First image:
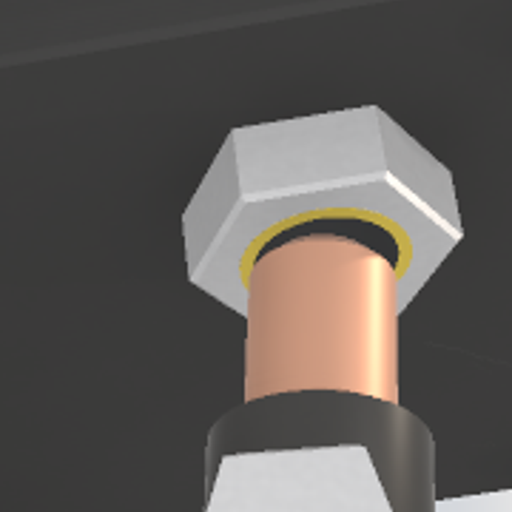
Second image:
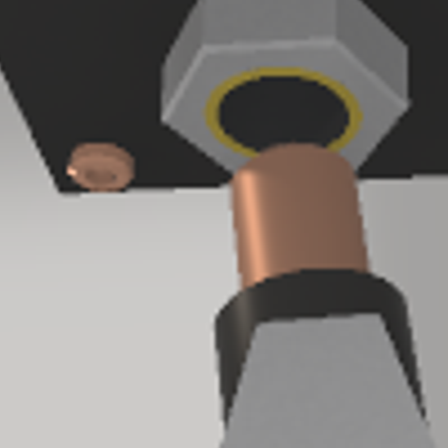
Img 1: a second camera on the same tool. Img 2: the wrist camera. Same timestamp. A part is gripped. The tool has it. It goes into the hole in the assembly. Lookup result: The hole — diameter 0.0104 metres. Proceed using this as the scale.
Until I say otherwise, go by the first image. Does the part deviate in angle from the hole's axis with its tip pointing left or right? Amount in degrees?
right, 7.9°

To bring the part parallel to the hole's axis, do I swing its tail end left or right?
right

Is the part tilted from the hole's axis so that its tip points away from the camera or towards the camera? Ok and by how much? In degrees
towards, 0.9°

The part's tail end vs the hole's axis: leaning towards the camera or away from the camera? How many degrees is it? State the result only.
away, 0.9°

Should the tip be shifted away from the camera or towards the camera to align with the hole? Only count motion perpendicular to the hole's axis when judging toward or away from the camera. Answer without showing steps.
away
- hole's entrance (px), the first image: x=326, y=262
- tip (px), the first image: x=322, y=264
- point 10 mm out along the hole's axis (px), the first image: x=344, y=382
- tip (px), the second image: x=290, y=169
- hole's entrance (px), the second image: x=283, y=116
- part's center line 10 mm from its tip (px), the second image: x=304, y=276
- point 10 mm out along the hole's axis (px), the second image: x=279, y=225
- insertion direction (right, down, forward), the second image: [0.02, -0.90, 0.43]
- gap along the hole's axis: 2.6 mm
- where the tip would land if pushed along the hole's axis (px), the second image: x=291, y=142
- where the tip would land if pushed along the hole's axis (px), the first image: x=318, y=233
